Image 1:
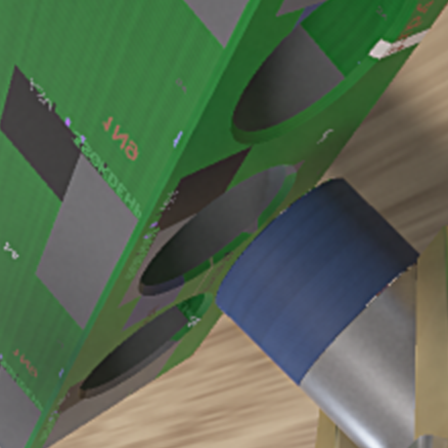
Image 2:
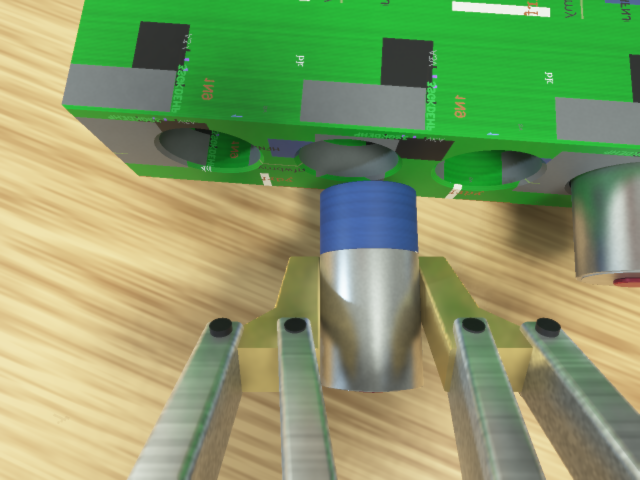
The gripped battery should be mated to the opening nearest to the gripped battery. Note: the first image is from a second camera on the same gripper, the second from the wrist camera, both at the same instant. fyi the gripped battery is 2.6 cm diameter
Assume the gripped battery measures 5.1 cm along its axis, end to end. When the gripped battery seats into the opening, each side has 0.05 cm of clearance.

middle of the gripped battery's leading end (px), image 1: [280, 241]
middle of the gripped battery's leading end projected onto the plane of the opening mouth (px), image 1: [247, 202]
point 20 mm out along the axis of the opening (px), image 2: [343, 234]
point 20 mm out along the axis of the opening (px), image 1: [307, 335]
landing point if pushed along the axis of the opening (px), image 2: [368, 168]
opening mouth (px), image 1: [219, 231]
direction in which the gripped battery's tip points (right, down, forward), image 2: [0.00, -0.98, 0.17]
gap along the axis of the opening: 7.5 mm
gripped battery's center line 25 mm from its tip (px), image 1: [402, 363]
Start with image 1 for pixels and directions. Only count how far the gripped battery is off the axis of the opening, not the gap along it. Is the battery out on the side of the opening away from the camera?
No
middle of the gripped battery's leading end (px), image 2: [367, 194]
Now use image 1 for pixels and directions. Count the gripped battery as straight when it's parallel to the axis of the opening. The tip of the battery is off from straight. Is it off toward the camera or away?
away
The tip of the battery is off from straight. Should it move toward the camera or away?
toward
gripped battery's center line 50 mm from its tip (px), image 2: [371, 384]
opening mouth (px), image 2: [347, 162]
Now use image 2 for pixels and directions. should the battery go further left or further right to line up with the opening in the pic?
further left
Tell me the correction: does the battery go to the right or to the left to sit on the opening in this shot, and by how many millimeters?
To the left, 5.8 millimeters
